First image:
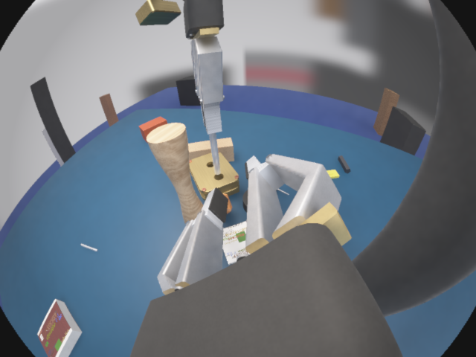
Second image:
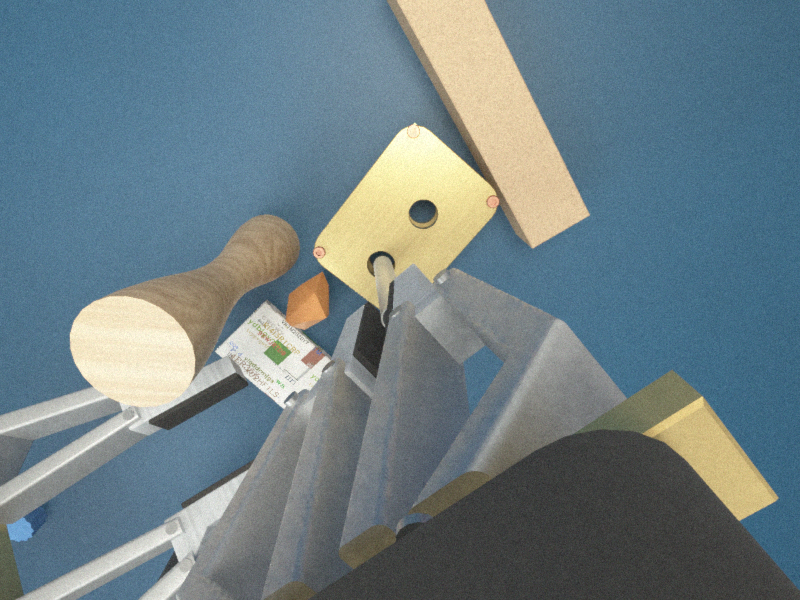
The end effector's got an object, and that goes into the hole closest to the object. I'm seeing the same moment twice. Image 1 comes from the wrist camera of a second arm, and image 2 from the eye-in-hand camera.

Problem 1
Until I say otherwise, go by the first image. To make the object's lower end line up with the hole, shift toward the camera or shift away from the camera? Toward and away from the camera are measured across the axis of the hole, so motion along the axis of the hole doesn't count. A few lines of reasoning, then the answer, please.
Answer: The first image: tip at [217, 172], hole at [218, 176]
The second image: tip at [382, 265], hole at [381, 265]
Let g be the gap along the axis, d the offset away from the first image's camera, and s the offset to the right in the first image
s ≈ -0.8 mm
In the first image it looks 6.1 mm out along the axis: 0.74 g + 0.67 d = 6.1
In the second image it looks -0.1 mm out along the axis: 0.27 g - 0.68 d + 0.68 s = -0.1
Solving: g = 6.5 mm, d = 1.9 mm
So: toward

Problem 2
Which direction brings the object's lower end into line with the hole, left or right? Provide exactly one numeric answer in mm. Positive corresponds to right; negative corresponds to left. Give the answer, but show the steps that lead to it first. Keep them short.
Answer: Tip at [217, 172], hole at [218, 176]
Gap along the axis ≈ 6.5 mm
Pushed straight in, it lands at [218, 175]
Its miss has a component of 0.5 px left
Scale that way ≈ 0.65 px/mm
Offset = 0.5 / 0.65 = 0.8 mm
So: +0.8

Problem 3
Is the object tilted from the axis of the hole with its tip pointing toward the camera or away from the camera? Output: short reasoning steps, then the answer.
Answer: If it were straight, the object would be seen about 49° from end-on
It's seen about 56° from end-on
Its rear end leans 56 - 49 = 7° away from the camera, so its tip points toward the camera
So: toward
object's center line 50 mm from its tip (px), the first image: [213, 142]
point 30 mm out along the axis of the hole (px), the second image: [377, 282]
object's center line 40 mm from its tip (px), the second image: [387, 285]
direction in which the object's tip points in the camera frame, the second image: [-0.09, -0.29, 0.95]
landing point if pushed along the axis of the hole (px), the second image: [383, 261]

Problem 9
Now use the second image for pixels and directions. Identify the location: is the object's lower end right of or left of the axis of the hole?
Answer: right

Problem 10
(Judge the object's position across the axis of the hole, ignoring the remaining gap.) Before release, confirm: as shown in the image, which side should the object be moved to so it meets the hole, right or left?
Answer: Left

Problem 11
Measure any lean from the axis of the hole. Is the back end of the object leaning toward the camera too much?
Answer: Yes

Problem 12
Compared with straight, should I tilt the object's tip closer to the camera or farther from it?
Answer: Closer to the camera.

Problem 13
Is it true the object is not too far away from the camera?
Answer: Yes

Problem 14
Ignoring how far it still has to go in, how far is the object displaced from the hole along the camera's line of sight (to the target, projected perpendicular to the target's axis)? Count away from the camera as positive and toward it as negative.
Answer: -2.0 mm
